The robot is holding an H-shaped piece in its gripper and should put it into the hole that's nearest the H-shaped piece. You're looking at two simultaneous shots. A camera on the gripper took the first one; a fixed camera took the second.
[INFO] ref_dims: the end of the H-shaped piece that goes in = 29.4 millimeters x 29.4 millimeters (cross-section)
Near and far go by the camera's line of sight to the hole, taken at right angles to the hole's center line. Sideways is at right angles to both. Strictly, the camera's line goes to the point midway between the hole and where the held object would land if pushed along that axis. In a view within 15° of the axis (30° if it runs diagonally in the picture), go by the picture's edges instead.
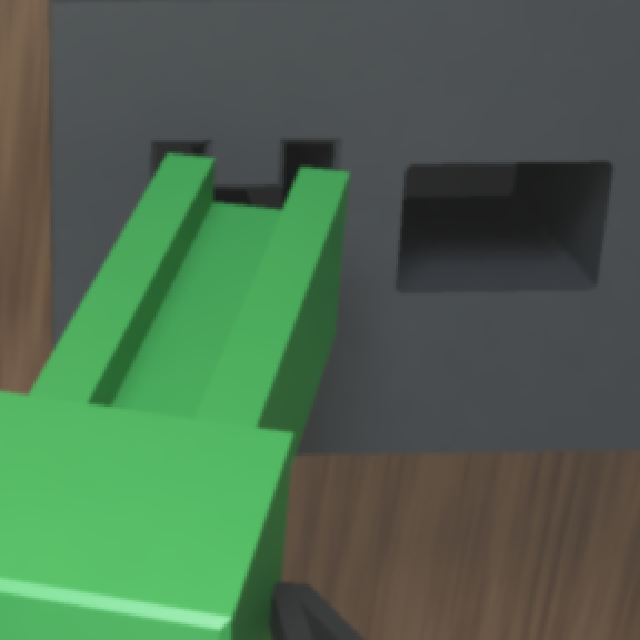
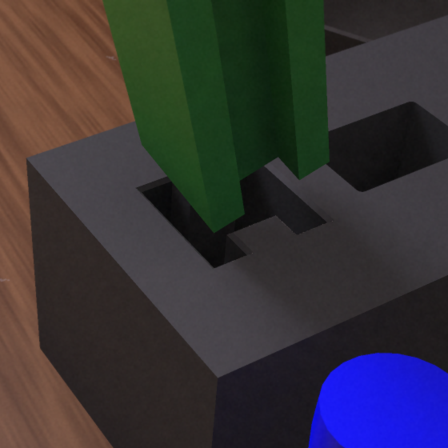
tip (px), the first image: (252, 245)
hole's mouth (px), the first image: (242, 232)
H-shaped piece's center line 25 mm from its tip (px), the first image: (221, 318)
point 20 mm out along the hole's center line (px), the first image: (256, 270)
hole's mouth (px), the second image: (233, 203)
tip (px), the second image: (233, 153)
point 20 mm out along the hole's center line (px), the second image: (239, 129)
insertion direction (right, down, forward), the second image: [0.00, 0.72, 0.69]
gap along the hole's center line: 1.28 cm
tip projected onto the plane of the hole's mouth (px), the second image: (229, 199)
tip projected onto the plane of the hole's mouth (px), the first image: (244, 222)
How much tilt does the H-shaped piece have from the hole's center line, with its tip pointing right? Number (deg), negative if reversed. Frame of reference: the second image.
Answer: 8
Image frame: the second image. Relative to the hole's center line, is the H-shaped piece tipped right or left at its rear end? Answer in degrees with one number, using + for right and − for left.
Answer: -8
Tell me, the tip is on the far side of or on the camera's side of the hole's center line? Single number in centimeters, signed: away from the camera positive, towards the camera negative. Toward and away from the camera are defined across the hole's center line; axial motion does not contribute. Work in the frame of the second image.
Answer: 0.15
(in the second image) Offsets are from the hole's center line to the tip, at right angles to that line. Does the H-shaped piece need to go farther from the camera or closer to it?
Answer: Closer to the camera, by 1.5 mm.
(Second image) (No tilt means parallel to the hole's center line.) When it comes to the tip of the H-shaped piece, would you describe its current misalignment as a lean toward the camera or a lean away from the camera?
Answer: Away
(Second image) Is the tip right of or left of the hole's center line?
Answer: left
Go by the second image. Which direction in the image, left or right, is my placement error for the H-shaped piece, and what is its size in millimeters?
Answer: Left, 0.9 mm
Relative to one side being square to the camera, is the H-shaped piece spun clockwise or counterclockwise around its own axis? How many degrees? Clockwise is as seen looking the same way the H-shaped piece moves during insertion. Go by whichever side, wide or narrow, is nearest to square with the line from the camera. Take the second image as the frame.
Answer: 26 deg counterclockwise
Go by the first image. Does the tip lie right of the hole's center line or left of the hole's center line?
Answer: right
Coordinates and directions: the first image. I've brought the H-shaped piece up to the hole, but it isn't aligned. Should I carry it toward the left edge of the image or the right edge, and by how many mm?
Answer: The left edge, 0.8 mm
